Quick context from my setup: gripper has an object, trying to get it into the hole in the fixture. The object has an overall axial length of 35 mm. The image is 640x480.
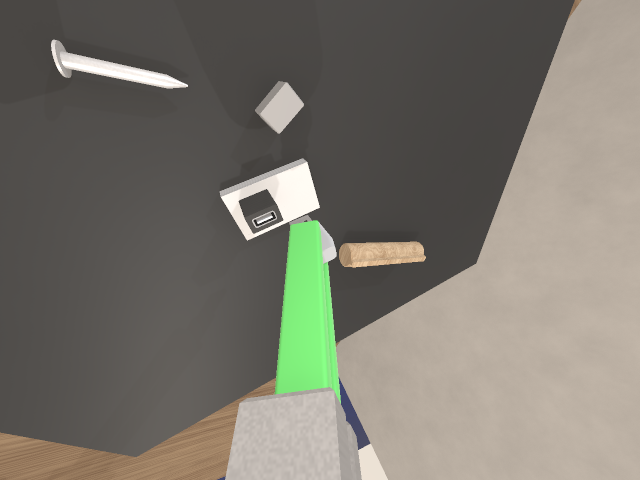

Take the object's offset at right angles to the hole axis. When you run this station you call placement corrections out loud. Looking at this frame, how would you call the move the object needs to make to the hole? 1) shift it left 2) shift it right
1
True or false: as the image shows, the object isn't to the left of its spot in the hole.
True
